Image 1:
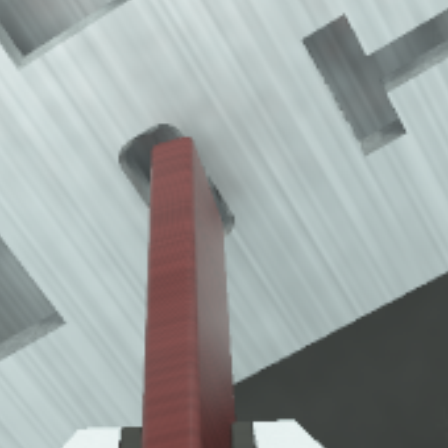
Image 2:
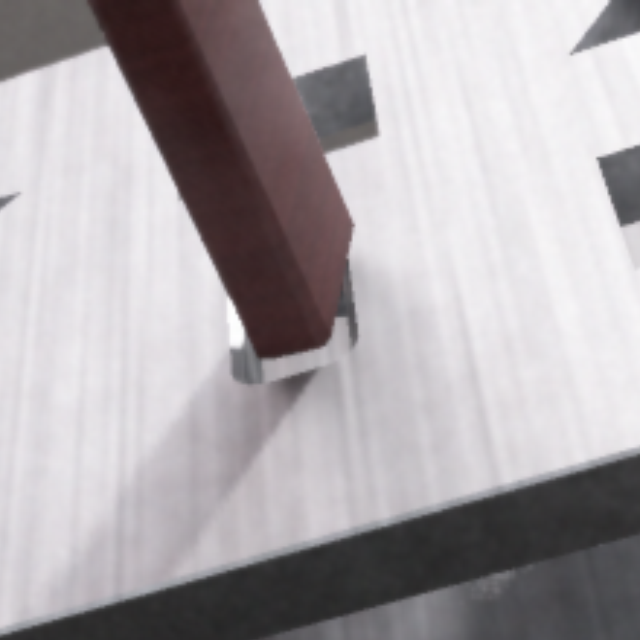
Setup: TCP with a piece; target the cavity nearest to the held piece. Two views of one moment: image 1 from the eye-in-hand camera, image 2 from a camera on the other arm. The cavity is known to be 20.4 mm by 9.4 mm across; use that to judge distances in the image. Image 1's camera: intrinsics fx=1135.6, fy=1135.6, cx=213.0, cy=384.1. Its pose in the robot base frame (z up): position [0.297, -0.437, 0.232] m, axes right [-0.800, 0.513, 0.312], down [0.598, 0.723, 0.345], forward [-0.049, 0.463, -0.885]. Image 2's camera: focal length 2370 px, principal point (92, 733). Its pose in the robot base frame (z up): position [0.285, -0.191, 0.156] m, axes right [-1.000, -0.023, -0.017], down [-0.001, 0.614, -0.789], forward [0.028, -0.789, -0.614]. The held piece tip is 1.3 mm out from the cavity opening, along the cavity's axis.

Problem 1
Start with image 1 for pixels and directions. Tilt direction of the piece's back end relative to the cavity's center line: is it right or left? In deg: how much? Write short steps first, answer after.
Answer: Leading end at (188, 187)
50 mm back along its center line: (191, 382)
If it were straight, that would be at (194, 340)
The difference has a component of 4.8 px left
At about 8.06 px/mm, that's 4.8 / 8.06 = 0.6 mm
Its back end leans asin(0.6 / 50) = 1° that way, so its leading end points right
So: Left, 1 degree

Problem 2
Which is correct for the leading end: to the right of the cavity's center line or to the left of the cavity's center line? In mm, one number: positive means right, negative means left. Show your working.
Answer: Leading end at (188, 187), cavity at (177, 190)
Gap along the axis ≈ 1.3 mm
Pushed straight in, it lands at (187, 185)
Its miss has a component of 10.5 px right
Scale that way ≈ 6.21 px/mm
Offset = 10.5 / 6.21 = 1.7 mm
So: 1.7

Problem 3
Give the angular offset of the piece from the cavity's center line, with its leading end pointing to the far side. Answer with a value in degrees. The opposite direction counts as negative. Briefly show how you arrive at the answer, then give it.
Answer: Leading end at (188, 187)
50 mm back along its center line: (191, 382)
If it were straight, that would be at (194, 340)
The difference has a component of 43.9 px to the far side
At about 6.97 px/mm, that's 43.9 / 6.97 = 6.3 mm
Its back end leans asin(6.3 / 50) = 7° that way, so its leading end points to the near side
So: -7

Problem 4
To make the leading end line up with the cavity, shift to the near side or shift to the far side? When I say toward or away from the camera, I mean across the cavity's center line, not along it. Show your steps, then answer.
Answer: Image 1: leading end at (188, 187), cavity at (177, 190)
Image 2: leading end at (308, 292), cavity at (290, 311)
Let g be the gap along the axis, d the offset away from image 1's camera, and s the offset to the right in image 1
s ≈ 1.7 mm
In image 1 it looks -0.4 mm out along the axis: 0.37 g + 0.93 d - 0.01 s = -0.4
In image 2 it looks 1.0 mm out along the axis: 0.89 g - 0.37 d - 0.27 s = 1.0
Solving: g = 1.3 mm, d = -0.9 mm
So: Far side

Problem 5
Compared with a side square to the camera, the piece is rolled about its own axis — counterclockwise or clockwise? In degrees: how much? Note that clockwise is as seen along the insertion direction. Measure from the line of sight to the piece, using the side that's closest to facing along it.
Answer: Counterclockwise, 17 degrees

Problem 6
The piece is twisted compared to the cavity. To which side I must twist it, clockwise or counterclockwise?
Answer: Counterclockwise

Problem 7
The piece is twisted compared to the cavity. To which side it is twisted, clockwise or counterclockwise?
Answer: Clockwise

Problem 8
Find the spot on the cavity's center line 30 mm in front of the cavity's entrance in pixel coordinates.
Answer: (179, 272)

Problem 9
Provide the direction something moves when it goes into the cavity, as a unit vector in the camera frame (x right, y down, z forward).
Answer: [-0.04, -0.52, 0.85]

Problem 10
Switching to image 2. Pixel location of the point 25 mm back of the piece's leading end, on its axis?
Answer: (199, 51)

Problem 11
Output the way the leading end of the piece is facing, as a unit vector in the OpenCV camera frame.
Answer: [0.41, 0.66, 0.63]

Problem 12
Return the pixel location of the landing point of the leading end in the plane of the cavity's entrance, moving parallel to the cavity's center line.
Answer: (312, 304)
